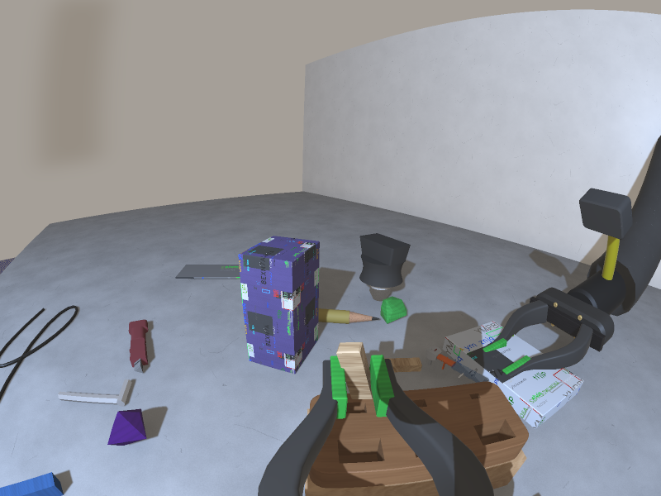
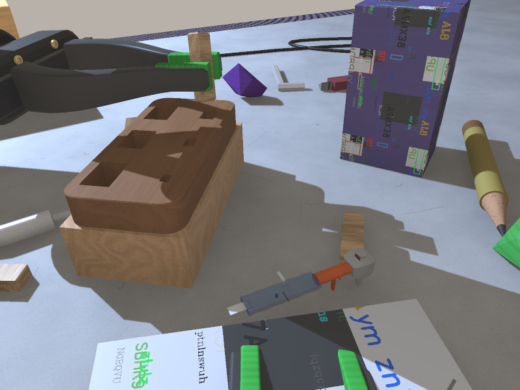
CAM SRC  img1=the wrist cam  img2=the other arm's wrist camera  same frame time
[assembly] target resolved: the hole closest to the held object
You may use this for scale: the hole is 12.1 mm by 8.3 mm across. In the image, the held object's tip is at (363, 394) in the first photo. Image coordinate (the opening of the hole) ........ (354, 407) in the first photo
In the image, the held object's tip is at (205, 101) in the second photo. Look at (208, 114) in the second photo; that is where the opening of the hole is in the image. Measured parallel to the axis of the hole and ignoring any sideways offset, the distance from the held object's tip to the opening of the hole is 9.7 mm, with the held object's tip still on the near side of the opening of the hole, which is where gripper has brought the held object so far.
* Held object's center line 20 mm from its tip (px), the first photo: (356, 369)
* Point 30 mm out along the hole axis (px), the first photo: (359, 365)
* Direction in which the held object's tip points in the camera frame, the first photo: [0.24, 0.89, 0.39]
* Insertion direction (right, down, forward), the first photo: [-0.03, 0.95, 0.30]
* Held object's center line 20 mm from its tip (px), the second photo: (201, 63)
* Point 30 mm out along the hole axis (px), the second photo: (203, 62)
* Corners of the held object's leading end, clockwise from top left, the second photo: (196, 102), (206, 100), (214, 100), (205, 101)
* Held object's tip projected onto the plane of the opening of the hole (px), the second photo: (207, 117)
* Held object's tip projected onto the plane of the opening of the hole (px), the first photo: (361, 407)
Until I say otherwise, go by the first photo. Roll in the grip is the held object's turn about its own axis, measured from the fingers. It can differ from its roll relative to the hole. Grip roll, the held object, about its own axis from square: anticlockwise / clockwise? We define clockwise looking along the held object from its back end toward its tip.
Clockwise
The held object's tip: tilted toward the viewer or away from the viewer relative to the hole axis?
Away
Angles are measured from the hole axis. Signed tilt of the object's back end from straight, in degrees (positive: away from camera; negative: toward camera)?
-9°
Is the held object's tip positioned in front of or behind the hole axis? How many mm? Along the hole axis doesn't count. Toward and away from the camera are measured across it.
Behind, 0.9 mm
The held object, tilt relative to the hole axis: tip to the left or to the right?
Right
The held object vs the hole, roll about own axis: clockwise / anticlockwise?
Clockwise
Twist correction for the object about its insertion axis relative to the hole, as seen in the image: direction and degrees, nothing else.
counterclockwise 17°
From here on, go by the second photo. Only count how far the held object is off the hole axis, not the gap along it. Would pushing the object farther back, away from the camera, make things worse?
No
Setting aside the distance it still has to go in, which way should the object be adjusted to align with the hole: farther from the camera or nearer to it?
Farther
